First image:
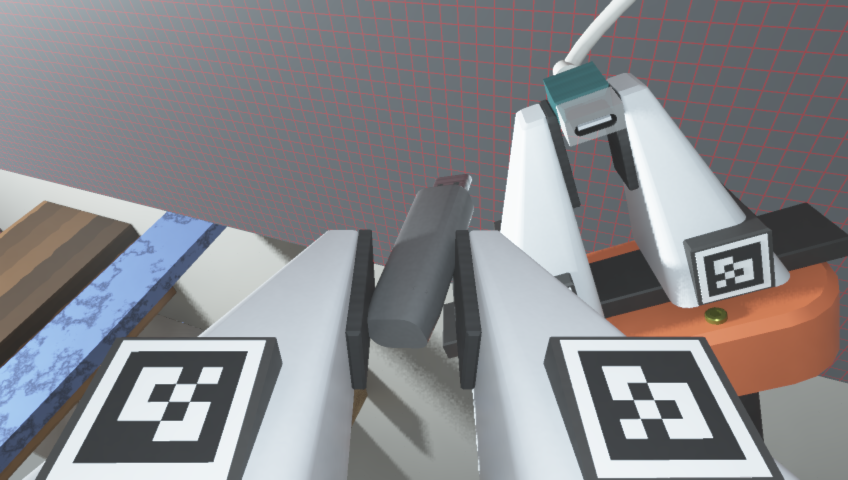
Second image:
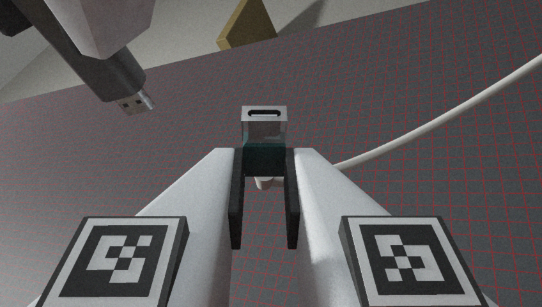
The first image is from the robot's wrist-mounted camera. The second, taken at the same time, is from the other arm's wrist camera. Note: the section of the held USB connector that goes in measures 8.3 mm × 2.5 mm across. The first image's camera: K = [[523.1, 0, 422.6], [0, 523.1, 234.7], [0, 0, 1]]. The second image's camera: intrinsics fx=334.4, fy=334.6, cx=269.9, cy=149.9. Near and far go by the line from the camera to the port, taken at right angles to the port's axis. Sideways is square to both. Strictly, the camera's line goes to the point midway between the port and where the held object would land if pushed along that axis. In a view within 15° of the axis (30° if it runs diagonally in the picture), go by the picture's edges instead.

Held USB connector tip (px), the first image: [453, 179]
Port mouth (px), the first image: [595, 125]
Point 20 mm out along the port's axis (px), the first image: [627, 178]
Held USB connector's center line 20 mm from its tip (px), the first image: [428, 245]
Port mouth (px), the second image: [264, 113]
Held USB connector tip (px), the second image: [141, 110]
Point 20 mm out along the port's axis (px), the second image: [264, 41]
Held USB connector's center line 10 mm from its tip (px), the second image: [116, 78]
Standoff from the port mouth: 1.4 mm
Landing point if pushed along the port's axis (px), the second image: [142, 114]
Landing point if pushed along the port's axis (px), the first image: [453, 176]
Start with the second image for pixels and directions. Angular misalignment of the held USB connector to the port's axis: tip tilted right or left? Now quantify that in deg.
18 degrees right
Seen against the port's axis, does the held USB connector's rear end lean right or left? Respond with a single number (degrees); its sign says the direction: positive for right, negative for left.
-18
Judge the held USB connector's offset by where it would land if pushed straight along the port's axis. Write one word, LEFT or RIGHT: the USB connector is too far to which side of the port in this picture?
LEFT
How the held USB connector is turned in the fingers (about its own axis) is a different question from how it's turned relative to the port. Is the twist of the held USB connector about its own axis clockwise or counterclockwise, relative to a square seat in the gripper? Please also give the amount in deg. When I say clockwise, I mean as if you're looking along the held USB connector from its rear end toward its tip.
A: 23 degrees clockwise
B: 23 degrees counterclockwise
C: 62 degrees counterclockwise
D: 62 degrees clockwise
B
